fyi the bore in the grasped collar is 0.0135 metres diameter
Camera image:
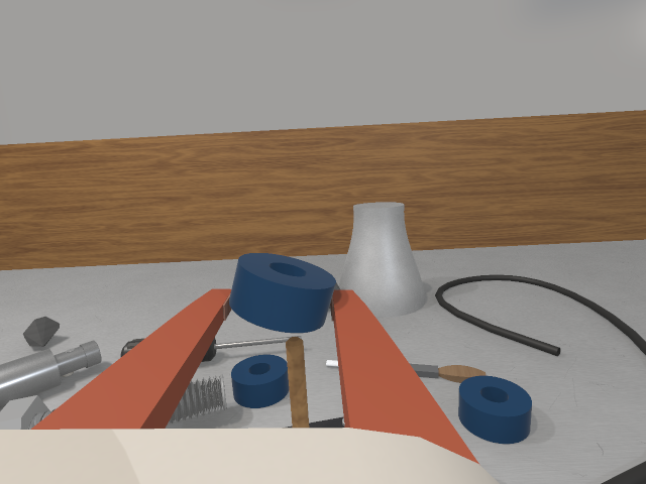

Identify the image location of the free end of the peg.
[294, 338]
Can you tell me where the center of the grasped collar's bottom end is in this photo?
[277, 309]
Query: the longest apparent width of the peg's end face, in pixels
10
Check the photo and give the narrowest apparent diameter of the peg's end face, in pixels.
5
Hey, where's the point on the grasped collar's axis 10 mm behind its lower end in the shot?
[284, 283]
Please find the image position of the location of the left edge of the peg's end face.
[288, 339]
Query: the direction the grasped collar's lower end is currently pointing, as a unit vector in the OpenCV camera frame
[-0.26, 0.95, 0.18]
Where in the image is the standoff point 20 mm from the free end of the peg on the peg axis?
[290, 289]
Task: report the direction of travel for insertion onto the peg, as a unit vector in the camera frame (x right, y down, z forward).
[0.05, 0.98, 0.21]
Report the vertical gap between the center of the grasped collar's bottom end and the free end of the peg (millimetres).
15.6
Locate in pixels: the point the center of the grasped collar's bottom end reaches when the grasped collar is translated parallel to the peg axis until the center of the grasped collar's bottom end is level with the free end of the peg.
[281, 349]
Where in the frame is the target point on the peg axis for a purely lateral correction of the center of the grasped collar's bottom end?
[291, 300]
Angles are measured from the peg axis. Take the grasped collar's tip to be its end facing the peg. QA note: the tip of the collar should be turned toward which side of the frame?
Right
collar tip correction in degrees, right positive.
18
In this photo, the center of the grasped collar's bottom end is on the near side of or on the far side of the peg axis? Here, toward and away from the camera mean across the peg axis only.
near side
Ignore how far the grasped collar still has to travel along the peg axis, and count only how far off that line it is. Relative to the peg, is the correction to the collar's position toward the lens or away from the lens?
Away from the lens
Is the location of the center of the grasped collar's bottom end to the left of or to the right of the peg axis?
left
